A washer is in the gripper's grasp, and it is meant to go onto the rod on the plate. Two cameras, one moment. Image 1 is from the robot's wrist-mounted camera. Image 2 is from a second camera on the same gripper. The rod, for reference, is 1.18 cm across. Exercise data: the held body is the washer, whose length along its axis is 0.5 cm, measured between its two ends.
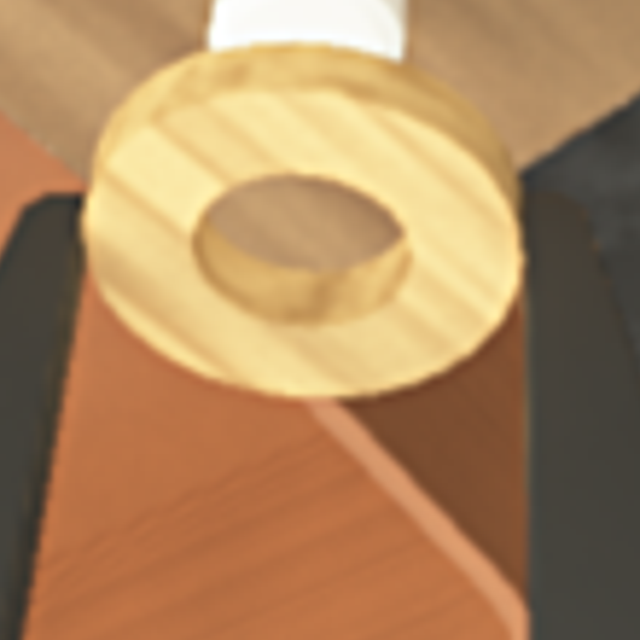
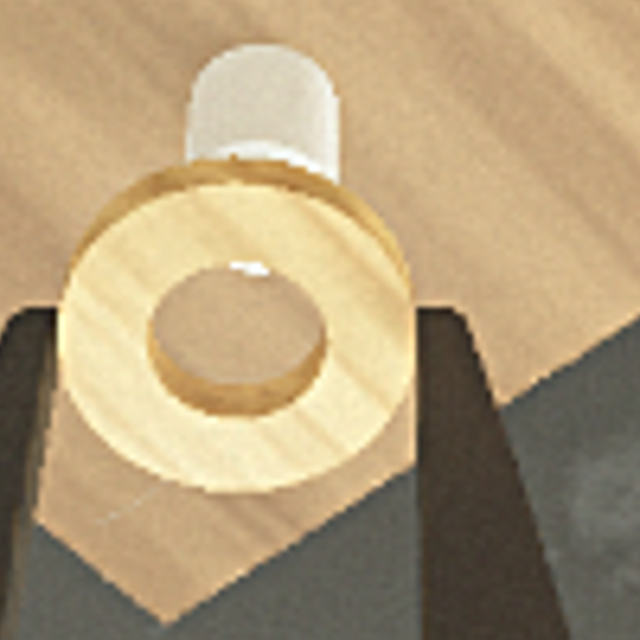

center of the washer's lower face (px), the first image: (308, 196)
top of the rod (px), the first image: (306, 57)
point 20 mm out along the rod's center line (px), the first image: (285, 270)
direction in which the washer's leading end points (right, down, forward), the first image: [0.04, -0.72, 0.69]
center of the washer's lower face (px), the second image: (237, 310)
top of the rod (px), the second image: (256, 215)
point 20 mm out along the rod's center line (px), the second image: (246, 375)
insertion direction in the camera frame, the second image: [-0.01, -0.61, 0.79]
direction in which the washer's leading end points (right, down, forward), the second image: [-0.04, -0.54, 0.84]
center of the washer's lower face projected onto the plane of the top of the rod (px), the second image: (244, 210)
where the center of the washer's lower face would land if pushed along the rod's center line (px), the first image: (320, 63)

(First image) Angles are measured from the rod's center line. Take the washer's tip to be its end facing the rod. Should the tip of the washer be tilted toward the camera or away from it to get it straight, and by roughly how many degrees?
Away from the camera, 5°

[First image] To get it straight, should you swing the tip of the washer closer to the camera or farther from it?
farther

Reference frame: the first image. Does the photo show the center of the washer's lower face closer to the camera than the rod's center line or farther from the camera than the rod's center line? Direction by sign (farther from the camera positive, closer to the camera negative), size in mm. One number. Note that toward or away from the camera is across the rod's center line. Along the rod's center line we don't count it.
0.3

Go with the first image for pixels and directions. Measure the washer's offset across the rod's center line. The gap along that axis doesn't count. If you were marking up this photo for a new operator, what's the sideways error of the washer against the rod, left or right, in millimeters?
Right, 0.9 mm

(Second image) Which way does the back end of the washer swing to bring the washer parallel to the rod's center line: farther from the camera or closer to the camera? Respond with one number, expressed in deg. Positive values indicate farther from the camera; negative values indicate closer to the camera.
5

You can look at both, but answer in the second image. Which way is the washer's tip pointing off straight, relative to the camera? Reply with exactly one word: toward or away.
away
